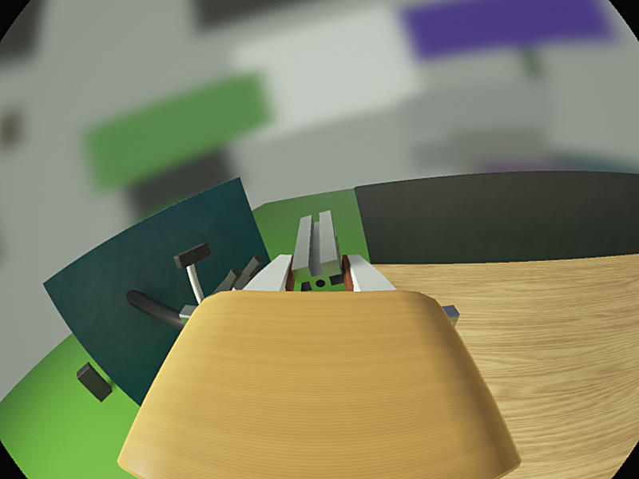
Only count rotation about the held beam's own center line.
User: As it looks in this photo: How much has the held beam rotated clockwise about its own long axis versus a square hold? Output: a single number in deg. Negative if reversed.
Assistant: -15

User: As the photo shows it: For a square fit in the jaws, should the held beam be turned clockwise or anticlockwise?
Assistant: clockwise

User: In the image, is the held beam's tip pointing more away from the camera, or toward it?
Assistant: away

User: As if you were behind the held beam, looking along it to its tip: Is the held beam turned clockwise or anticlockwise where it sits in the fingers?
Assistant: anticlockwise
